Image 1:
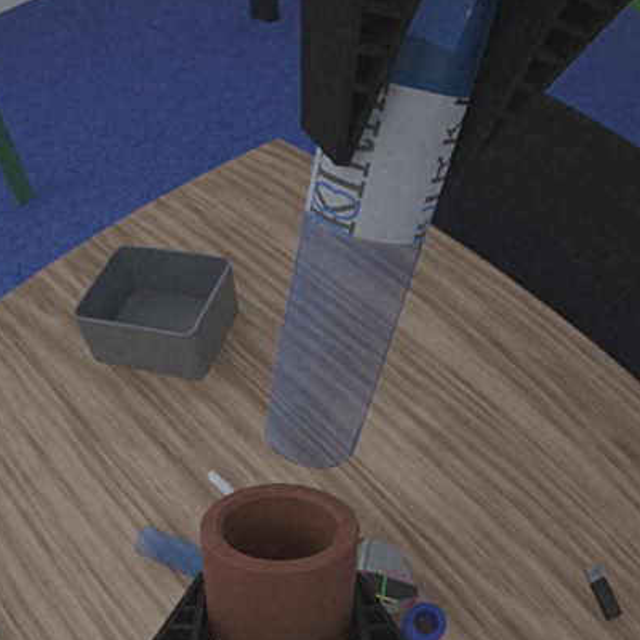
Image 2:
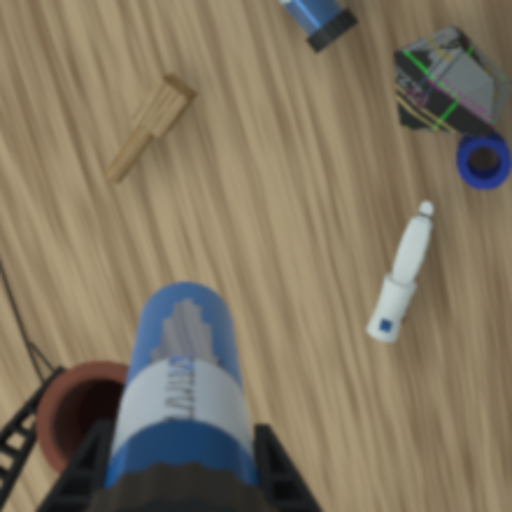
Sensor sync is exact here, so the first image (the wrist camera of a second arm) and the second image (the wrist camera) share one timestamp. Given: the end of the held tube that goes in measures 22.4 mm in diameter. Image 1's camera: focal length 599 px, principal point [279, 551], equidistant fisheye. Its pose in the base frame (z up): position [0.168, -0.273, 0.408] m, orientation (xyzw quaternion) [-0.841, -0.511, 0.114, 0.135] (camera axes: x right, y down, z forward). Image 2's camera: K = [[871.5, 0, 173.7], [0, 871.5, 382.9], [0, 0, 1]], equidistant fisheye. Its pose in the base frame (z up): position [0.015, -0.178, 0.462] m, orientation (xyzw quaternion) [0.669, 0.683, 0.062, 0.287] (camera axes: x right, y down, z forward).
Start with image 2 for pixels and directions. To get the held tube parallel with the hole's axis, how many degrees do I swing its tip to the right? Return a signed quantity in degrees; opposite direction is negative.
-1

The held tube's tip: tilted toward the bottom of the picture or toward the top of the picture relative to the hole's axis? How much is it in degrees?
Up, 20 degrees

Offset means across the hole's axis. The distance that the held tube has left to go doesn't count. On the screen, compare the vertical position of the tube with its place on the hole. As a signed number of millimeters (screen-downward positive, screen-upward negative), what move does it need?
+24.0 mm

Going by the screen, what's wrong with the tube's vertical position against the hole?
It's high
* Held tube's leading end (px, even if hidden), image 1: [310, 437]
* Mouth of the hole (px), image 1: [279, 522]
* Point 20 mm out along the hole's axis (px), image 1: [279, 430]
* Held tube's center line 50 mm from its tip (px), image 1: [358, 251]
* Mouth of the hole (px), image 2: [100, 426]
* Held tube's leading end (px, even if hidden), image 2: [185, 326]
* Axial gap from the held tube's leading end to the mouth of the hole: 4.1 mm
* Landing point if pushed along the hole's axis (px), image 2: [185, 327]
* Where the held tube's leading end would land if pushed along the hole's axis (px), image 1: [309, 452]
